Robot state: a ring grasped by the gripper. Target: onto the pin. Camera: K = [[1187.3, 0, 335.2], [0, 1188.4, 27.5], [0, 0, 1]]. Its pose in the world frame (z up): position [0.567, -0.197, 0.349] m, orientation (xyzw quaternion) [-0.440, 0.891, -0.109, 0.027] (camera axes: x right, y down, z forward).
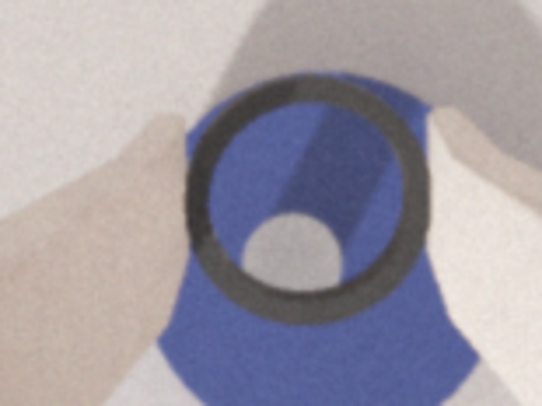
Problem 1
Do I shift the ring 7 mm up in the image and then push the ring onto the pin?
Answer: No. That move goes the wrong way. Swing the ring's upper end 4 degrees left and 17 degrees up in the image, pivoting on its lower end. Shift the ring 7 mm down in the image. Then push it straight on.

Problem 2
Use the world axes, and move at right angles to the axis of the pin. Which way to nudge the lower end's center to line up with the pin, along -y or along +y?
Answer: +y

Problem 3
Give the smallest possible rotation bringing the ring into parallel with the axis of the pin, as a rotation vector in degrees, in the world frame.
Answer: [7, 16, 0]

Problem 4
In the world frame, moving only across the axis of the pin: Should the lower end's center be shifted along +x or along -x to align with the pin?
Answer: -x
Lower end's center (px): [306, 194]
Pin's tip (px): [292, 263]
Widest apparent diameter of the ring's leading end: 244 px
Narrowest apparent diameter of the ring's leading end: 235 px
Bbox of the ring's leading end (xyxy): [184, 74, 425, 312]
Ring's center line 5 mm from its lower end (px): [310, 202]
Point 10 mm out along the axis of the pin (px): [292, 262]
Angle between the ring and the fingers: 6 degrees
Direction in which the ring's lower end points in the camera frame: [-0.12, -0.08, 0.99]

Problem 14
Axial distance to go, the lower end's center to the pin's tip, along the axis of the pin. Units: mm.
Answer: Unclear from nearly end-on: roughly 82 to 108 mm. A side view would settle it.
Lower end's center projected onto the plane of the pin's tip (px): [296, 229]
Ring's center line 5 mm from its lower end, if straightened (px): [307, 191]
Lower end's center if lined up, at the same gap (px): [300, 247]
